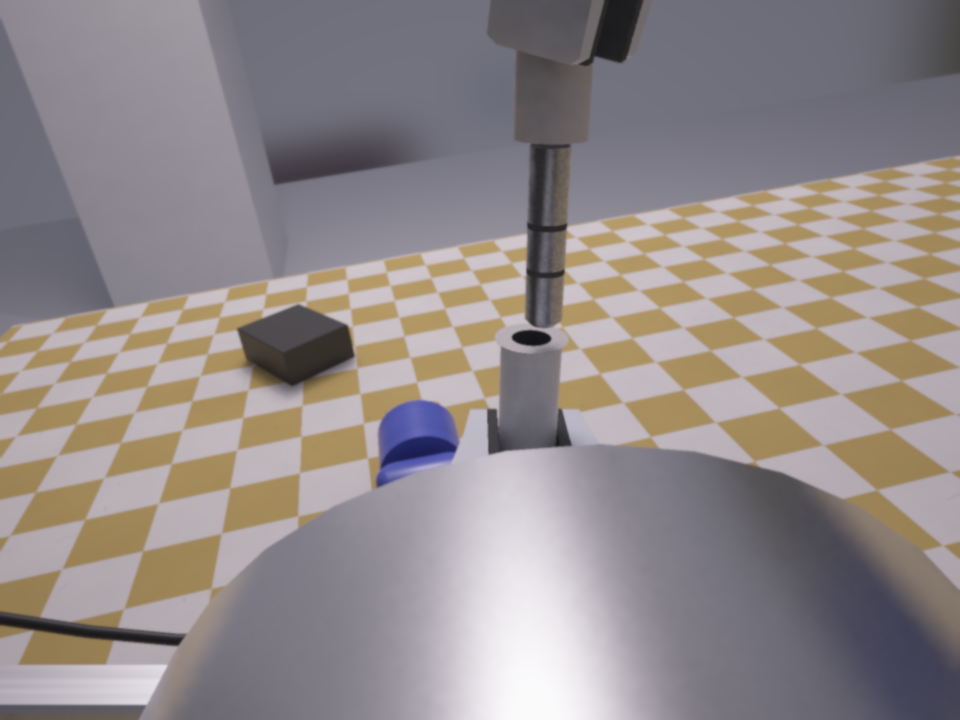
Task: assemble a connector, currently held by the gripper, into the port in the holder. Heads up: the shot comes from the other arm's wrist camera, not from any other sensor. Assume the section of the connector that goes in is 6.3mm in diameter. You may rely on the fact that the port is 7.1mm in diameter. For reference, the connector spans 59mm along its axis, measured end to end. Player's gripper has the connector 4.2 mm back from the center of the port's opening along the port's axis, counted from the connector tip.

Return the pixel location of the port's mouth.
(531, 338)
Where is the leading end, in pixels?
(543, 323)
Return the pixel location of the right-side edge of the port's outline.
(551, 338)
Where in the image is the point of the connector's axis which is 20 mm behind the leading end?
(548, 205)
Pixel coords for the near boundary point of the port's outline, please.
(530, 346)
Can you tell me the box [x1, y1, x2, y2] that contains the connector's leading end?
[530, 318, 556, 328]
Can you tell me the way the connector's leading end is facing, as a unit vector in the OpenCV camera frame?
[0.00, 0.90, 0.43]
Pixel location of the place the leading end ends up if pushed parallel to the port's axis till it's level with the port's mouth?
(541, 346)
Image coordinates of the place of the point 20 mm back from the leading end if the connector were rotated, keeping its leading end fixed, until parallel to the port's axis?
(549, 205)
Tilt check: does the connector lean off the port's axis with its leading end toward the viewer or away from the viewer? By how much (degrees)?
Toward, 1°
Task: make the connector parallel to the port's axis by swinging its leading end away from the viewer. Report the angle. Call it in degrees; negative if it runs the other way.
1
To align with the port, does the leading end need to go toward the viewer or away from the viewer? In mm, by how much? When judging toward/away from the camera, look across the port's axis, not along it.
Away, 3.2 mm
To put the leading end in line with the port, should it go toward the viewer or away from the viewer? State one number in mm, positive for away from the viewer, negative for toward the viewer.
3.2
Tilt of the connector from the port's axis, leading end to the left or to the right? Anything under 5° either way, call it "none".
none
